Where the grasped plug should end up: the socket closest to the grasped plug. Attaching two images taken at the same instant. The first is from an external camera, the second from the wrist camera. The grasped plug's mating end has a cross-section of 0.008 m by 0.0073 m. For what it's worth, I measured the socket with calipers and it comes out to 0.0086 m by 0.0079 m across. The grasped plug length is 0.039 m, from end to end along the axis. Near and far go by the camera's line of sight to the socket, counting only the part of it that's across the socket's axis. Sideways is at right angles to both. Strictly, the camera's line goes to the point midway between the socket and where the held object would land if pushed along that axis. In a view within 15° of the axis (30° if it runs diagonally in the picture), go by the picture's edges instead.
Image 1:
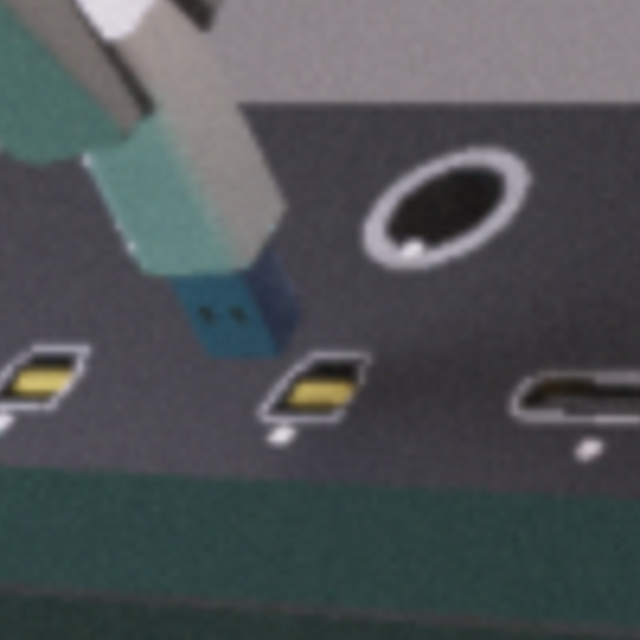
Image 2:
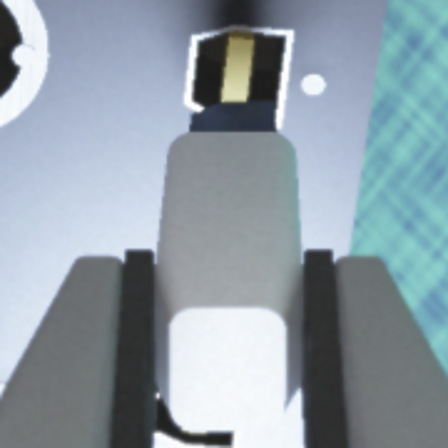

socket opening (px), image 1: (319, 386)
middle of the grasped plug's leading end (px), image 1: (261, 332)
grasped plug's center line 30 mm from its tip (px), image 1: (141, 92)
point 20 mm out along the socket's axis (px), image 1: (230, 234)
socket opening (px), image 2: (237, 75)
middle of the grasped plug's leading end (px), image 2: (233, 143)
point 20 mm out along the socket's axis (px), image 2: (238, 177)
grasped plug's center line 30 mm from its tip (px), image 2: (229, 304)
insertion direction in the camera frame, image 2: [0.00, -0.41, 0.91]
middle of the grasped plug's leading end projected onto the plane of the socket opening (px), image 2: (233, 108)
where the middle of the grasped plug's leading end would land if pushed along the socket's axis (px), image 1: (292, 385)
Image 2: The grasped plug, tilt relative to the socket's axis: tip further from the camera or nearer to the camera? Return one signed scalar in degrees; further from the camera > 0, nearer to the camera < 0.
3
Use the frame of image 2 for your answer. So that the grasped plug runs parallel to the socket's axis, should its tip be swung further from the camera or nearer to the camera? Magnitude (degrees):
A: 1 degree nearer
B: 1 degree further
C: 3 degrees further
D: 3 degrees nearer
D
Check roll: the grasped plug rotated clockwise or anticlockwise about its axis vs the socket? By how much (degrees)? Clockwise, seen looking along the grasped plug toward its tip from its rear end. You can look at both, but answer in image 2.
anticlockwise, 6 degrees
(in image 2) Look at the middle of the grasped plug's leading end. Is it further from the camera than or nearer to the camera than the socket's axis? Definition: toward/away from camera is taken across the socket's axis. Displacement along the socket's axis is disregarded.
further
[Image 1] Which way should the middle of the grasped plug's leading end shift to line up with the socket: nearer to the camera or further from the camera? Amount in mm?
nearer, 2.5 mm
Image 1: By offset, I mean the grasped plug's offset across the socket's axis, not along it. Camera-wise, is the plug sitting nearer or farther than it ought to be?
farther
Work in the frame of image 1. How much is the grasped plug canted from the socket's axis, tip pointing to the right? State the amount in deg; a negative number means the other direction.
-3
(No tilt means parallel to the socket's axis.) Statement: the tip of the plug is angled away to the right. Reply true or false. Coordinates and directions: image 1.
false
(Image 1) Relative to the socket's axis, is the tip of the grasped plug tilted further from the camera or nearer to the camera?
further
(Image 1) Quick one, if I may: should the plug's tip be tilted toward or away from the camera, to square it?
Toward
